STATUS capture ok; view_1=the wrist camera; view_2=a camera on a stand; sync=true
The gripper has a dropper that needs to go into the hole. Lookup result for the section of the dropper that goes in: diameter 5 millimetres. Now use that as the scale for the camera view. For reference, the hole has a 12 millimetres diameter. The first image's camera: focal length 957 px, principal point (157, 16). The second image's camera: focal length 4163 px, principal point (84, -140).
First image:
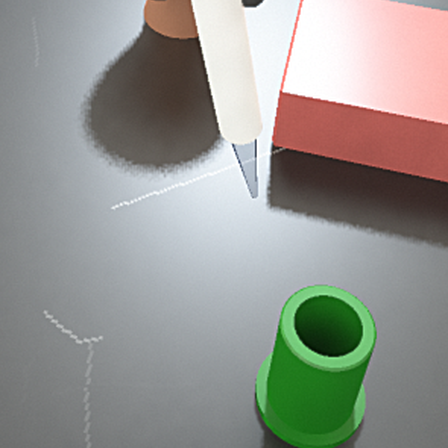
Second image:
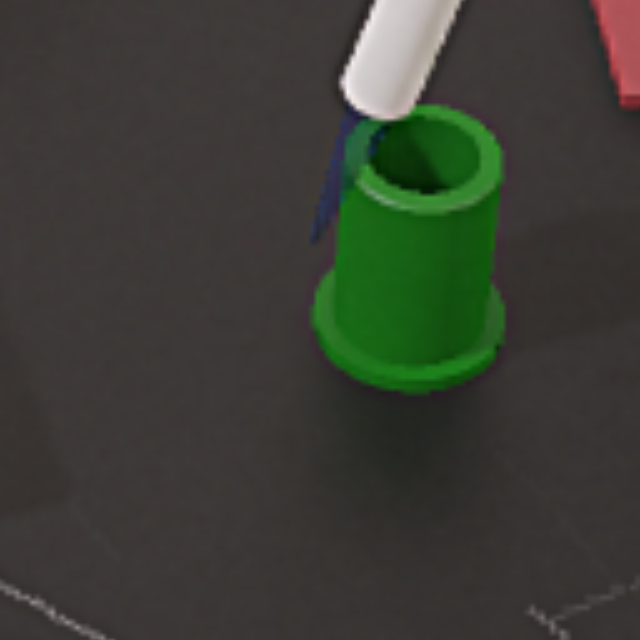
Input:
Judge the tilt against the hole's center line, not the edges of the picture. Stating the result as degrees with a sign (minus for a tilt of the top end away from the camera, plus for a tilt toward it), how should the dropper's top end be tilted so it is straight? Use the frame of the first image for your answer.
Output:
-11°
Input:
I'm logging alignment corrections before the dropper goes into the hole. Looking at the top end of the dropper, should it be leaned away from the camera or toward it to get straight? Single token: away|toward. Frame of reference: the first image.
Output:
away
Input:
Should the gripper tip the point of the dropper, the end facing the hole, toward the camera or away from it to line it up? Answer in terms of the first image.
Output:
Toward the camera
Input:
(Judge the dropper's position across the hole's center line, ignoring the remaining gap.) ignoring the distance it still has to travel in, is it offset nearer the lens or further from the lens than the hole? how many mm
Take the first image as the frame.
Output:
further from the lens, 17.7 mm
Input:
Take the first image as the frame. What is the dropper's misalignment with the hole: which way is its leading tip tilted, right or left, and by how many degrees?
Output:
Right, 9 degrees
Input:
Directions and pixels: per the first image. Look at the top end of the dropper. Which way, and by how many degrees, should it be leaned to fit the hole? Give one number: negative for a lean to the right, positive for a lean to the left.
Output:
-9°
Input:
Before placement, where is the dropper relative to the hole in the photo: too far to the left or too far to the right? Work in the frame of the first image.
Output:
It's too far to the left.
